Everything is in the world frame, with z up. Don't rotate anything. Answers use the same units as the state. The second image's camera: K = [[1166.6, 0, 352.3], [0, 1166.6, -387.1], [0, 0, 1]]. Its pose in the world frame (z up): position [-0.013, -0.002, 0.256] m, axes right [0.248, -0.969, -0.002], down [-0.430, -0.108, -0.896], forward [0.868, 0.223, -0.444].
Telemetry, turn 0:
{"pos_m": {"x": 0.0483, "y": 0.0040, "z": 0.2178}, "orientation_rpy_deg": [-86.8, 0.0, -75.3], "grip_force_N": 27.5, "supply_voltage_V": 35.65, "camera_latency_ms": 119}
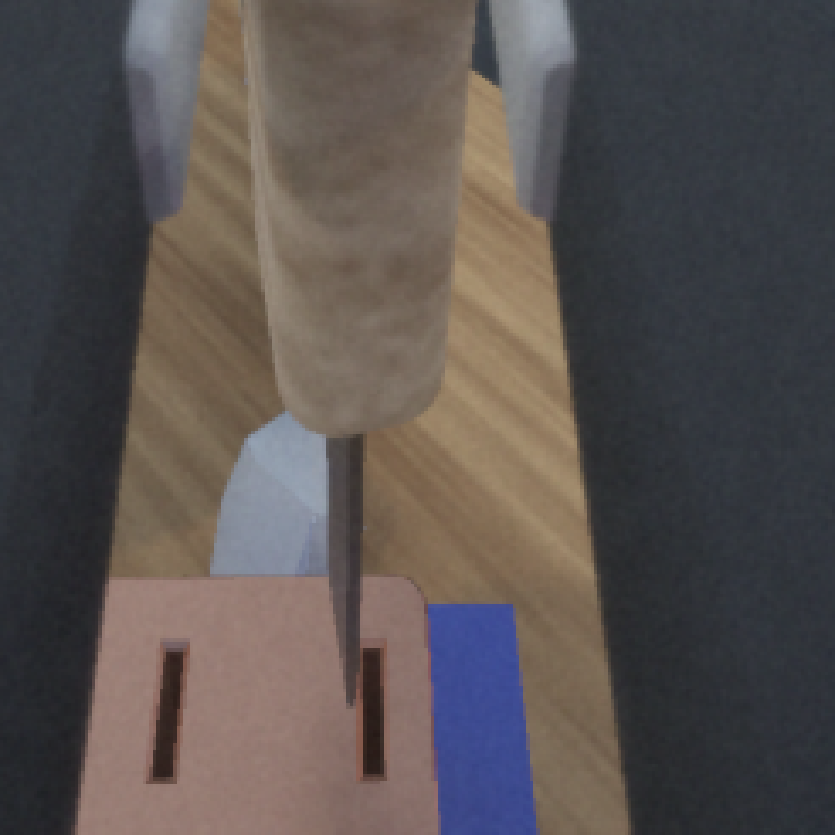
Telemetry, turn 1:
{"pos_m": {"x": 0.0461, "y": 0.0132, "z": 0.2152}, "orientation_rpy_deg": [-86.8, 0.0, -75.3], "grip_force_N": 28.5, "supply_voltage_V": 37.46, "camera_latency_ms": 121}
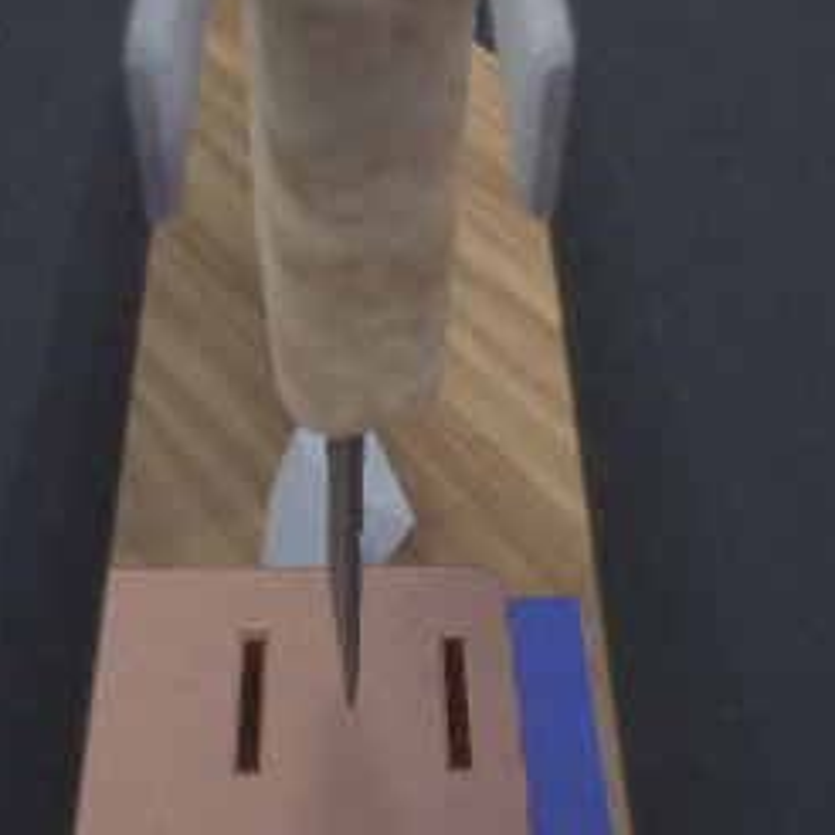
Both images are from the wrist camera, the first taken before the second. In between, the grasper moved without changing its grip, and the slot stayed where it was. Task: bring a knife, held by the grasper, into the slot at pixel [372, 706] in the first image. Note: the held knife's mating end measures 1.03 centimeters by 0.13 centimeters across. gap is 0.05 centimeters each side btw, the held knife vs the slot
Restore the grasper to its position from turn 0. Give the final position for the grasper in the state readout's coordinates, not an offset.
{"x": 0.0483, "y": 0.0040, "z": 0.2178}
